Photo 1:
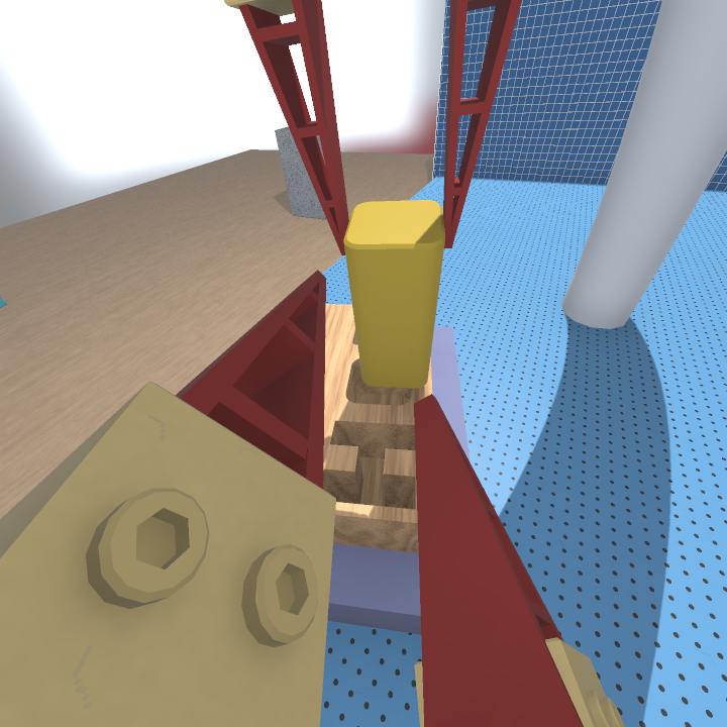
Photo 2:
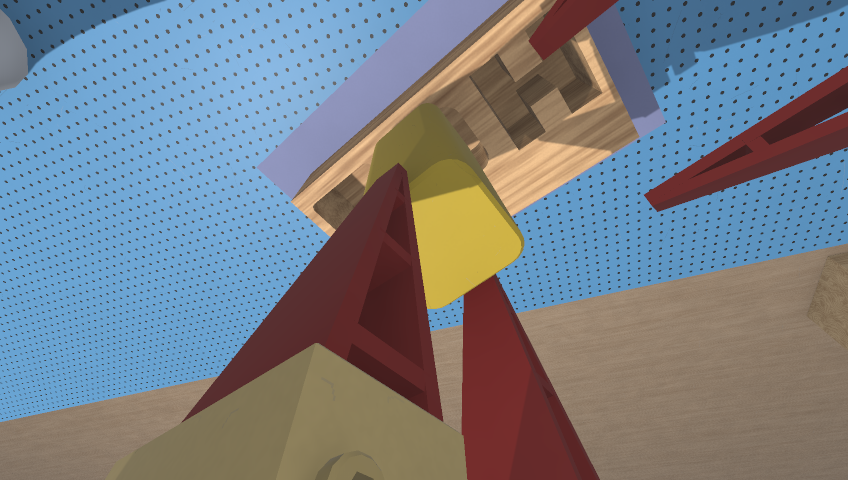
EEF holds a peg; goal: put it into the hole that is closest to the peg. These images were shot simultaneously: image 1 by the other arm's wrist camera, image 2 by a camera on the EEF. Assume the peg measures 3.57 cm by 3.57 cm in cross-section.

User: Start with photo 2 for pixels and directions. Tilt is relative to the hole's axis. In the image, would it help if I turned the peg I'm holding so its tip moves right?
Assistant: Yes

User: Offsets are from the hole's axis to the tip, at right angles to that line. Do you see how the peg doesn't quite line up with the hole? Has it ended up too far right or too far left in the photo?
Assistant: It's ended up too far left.

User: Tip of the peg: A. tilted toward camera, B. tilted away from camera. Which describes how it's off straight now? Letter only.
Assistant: B

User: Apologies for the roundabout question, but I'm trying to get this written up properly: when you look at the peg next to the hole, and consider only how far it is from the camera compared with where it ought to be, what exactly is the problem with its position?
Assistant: It's too close to the camera

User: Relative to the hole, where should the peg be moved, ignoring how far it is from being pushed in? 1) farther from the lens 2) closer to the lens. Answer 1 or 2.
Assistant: 1

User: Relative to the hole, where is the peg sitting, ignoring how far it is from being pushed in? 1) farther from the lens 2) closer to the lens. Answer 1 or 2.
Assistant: 2
